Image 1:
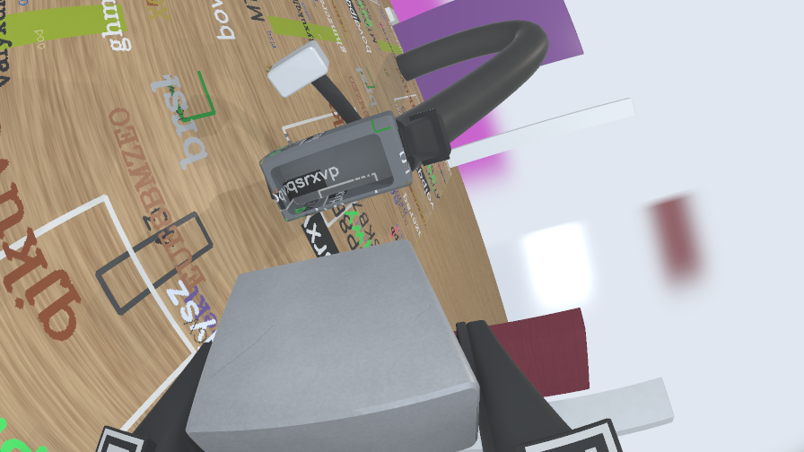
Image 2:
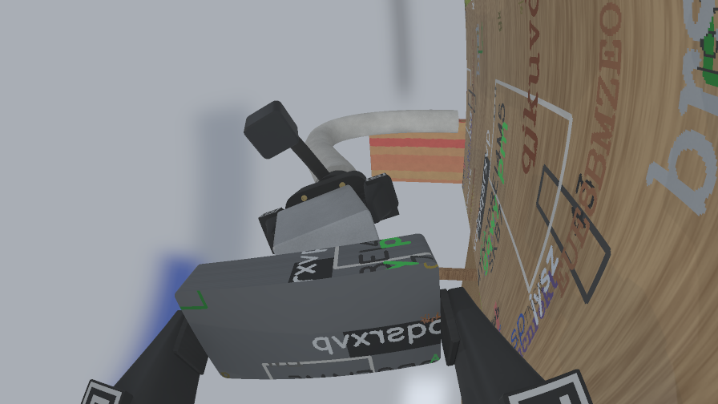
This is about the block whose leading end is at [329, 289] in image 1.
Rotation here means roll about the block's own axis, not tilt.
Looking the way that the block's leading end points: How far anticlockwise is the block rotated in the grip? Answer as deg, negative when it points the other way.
0

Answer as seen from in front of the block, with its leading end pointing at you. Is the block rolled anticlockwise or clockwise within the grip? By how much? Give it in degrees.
0 deg

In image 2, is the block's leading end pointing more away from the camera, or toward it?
Toward
